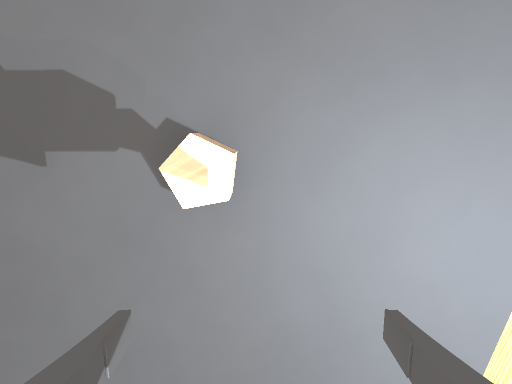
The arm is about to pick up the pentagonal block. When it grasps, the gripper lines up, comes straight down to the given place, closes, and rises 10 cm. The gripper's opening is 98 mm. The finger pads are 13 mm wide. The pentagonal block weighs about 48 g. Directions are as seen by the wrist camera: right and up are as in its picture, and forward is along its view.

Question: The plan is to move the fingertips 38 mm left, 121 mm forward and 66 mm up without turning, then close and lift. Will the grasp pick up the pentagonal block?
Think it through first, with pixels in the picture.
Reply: Open fingertips: (143, 173) and (271, 173)
Their height above the table: 32 mm
Way in: clear.
The fingers overlap it by 5 mm from their tips.
Width at the pads: 54 mm
Once gripped, the pads press on it about 5° from head-on.
Weight: about 48 g
Center of mass: (203, 170), 3 mm horizontally from the middle of where it's gripped
The pads can hold that.
Answer: Yes.

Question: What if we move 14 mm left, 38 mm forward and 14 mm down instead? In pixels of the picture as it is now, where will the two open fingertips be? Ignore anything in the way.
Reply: (132, 321) and (325, 321)

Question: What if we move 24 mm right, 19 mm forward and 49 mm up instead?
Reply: (200, 198) and (419, 197)
